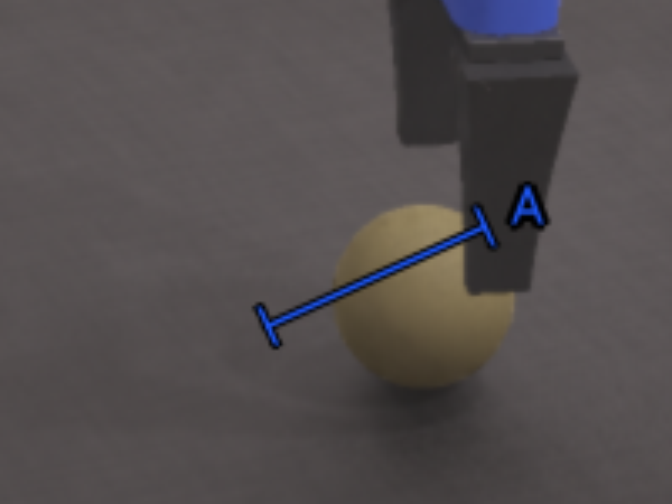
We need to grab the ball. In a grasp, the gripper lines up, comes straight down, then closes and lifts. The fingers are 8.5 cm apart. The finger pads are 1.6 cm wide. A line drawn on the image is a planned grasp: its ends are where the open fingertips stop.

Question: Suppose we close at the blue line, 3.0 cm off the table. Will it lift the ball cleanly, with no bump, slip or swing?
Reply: Yes
